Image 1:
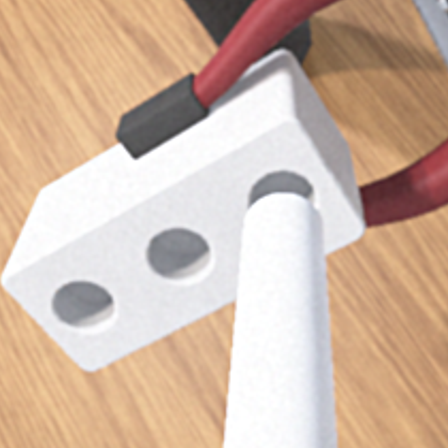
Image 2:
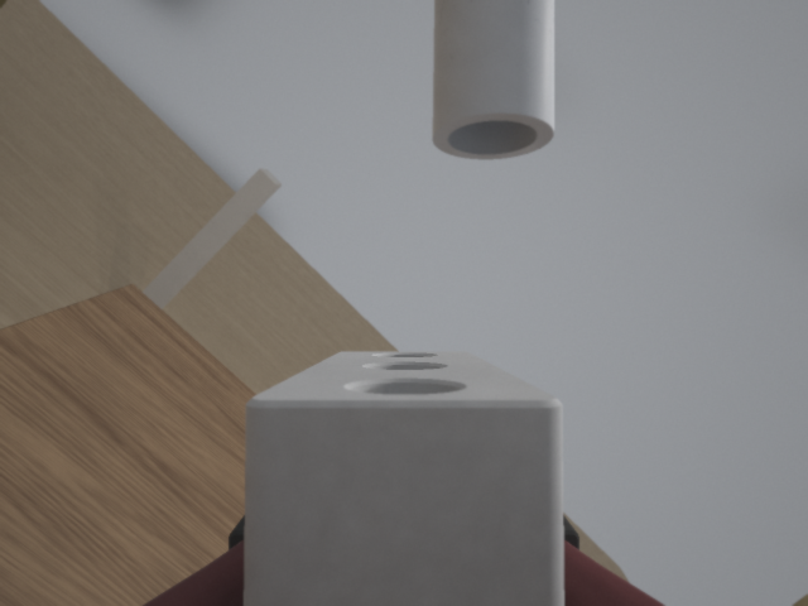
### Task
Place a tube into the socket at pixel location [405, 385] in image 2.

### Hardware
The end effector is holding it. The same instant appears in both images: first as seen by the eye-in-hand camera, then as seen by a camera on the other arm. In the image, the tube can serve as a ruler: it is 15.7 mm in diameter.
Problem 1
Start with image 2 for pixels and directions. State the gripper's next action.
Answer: Move the tube 11.9 mm to the left and 5.2 mm away from the viewer. Then slide it straight in.
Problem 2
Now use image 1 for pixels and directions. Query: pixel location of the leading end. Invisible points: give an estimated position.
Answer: (284, 228)
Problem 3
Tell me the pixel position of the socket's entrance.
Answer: (283, 201)
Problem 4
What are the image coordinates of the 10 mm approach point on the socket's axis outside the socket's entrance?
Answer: (284, 223)
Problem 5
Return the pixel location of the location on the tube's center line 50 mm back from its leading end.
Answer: (281, 402)
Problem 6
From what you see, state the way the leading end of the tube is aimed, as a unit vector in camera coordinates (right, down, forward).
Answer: [0.04, -0.53, 0.85]
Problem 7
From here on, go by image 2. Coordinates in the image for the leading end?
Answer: (491, 139)
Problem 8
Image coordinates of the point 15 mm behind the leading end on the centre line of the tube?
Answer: (492, 29)
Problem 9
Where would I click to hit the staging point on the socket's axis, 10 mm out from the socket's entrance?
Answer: (405, 315)
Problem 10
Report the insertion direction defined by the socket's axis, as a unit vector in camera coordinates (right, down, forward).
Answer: [0.00, 1.00, -0.03]
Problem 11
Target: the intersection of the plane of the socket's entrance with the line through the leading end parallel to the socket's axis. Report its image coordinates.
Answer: (493, 391)
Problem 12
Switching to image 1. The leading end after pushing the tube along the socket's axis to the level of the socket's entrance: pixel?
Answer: (280, 153)
